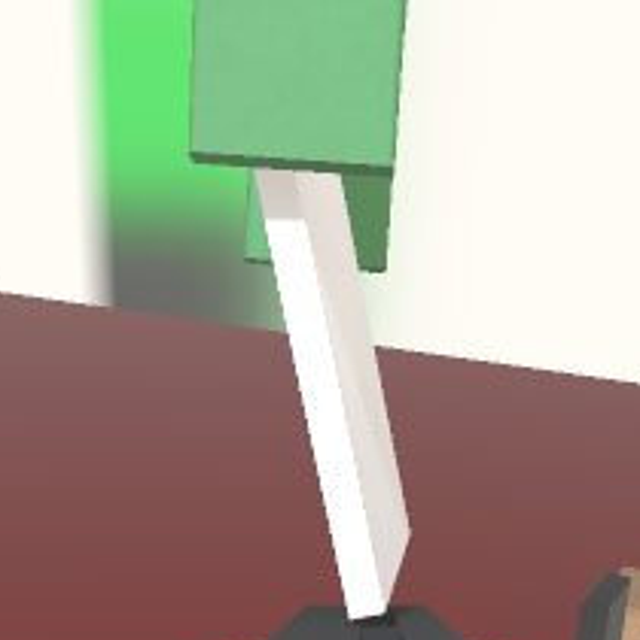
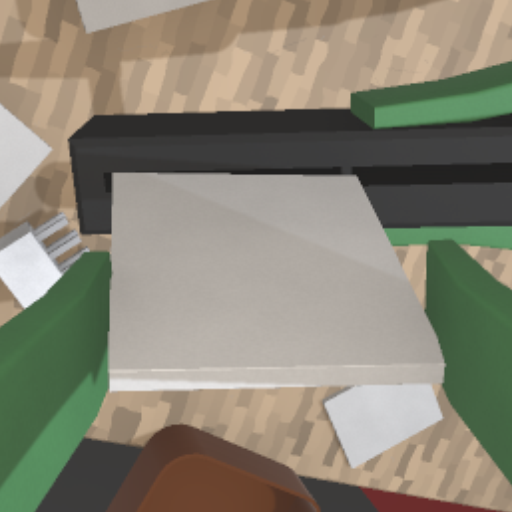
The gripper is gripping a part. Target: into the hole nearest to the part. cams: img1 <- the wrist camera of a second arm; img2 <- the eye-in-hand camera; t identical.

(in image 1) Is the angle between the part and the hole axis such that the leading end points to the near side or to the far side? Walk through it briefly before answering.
If it were straight, the part would be seen about 89° from end-on
It's seen about 80° from end-on
Its rear end leans 89 - 80 = 9° to the near side, so its leading end points to the far side
Final answer: Far side
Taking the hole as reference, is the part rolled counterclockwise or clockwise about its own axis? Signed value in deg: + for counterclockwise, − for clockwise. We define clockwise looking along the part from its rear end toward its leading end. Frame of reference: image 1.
-6
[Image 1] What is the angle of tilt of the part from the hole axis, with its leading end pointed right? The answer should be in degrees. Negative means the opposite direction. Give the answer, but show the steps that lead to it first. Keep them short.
Leading end at (384, 571)
50 mm back along its center line: (313, 220)
If it were straight, that would be at (385, 222)
The difference has a component of 70.6 px left
At about 7.12 px/mm, that's 70.6 / 7.12 = 9.9 mm
Its rear end leans asin(9.9 / 50) = 11° that way, so its leading end points right
Final answer: 11
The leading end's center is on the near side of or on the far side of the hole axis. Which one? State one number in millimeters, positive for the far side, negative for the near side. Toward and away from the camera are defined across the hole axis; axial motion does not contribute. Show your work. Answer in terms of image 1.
Image 1: leading end at (384, 571), hole at (376, 615)
Image 2: leading end at (236, 182), hole at (222, 179)
Let g be the gap along the axis, d the offset away from image 1's camera, and s the offset to the right in image 1
s ≈ 1.1 mm
In image 1 it looks 6.5 mm out along the axis: 1.0 g + 0.05 d = 6.5
In image 2 it looks 3.5 mm across the axis (right is positive): -0.94 d - 0.33 s = 3.5
Solving: g = 6.7 mm, d = -4.1 mm
Final answer: -4.1
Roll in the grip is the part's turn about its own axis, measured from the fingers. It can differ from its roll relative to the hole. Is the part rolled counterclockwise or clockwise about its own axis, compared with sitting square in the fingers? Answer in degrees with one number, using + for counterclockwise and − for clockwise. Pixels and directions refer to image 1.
-6
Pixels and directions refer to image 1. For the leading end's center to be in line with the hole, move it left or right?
Left
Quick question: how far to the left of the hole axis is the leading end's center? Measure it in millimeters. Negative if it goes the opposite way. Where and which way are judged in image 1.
-1.1
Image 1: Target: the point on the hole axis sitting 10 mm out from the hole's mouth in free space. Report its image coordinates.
(377, 549)
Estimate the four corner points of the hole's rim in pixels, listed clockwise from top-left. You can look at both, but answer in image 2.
(103, 172), (341, 166), (341, 186), (105, 192)
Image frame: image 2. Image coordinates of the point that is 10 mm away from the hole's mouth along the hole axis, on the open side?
(218, 191)
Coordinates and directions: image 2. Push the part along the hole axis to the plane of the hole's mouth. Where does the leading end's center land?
(238, 175)
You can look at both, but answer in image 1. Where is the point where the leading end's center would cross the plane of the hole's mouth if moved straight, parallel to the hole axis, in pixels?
(384, 616)
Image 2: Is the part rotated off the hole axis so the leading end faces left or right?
Left
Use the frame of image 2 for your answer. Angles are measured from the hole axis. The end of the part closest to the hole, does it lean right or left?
It leans left.
